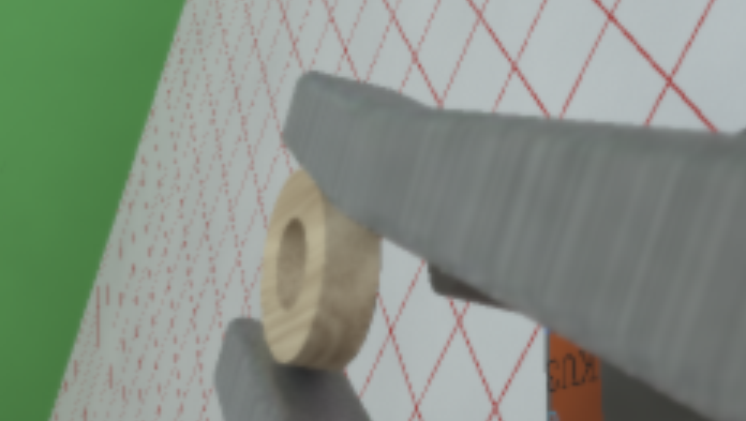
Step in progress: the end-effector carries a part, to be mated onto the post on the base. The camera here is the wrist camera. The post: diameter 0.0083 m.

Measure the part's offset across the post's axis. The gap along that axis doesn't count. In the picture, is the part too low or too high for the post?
It's too low in the picture.
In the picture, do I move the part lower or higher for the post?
Move it higher in the picture.
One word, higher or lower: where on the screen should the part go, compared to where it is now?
higher
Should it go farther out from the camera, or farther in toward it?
Farther in toward the camera, 1.4 mm.
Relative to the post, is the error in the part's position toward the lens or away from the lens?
Away from the lens
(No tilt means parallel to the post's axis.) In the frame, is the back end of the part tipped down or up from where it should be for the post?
down
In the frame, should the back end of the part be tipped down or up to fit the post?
up
